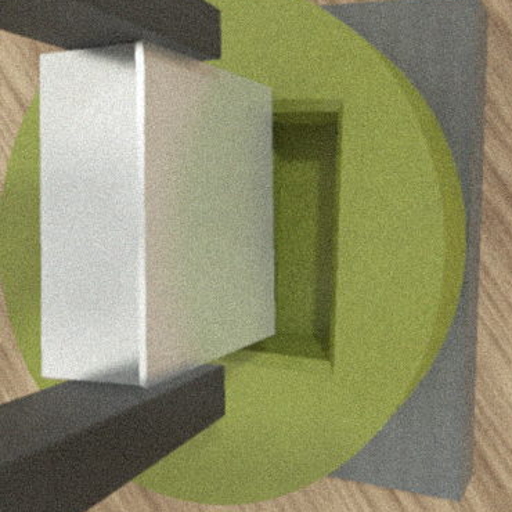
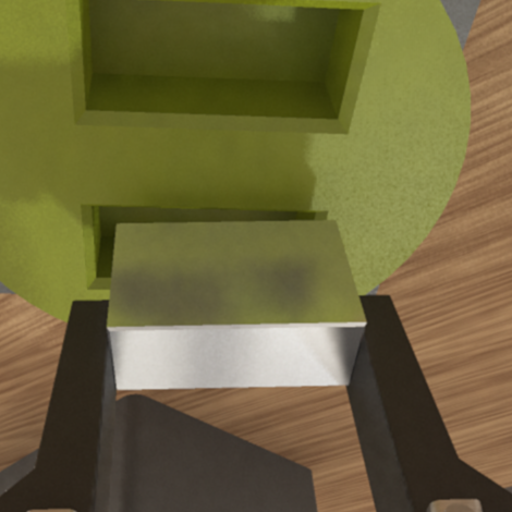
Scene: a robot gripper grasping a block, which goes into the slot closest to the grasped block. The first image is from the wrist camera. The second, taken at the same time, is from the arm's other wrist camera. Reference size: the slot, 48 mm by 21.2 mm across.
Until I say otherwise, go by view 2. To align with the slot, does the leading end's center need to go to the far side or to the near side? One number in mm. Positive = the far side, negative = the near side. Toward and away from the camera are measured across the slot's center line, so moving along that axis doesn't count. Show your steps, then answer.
View 2: leading end at (224, 252), slot at (201, 252)
View 1: leading end at (233, 211), slot at (279, 233)
Let g be the gap along the axis, d the offset away from view 2's camera, and s the offset to the right in view 2
s ≈ 5.0 mm
In view 2 it looks 0.3 mm out along the axis: 0.67 g + 0.74 d - 0.02 s = 0.3
In view 1 it looks 7.6 mm out along the axis: 0.54 g - 0.84 d = 7.6
Solving: g = 6.2 mm, d = -5.1 mm
Final answer: 5.1

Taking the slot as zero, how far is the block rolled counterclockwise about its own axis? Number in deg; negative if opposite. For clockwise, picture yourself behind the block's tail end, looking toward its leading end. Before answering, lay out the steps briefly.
Across its leading end, its midline runs from (122, 254) to (327, 250)
Matched to the slot, that would run from (121, 249) to (326, 254)
So it's rolled about 3° counterclockwise
Final answer: 3
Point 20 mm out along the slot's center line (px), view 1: (206, 240)
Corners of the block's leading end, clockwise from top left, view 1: (195, 98), (270, 91), (273, 330), (198, 326)
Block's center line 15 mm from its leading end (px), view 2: (229, 303)
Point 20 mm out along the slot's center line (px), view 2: (205, 319)
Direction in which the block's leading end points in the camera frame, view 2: [-0.02, -0.68, 0.74]
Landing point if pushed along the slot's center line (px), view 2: (223, 233)
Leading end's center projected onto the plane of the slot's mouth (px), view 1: (254, 210)
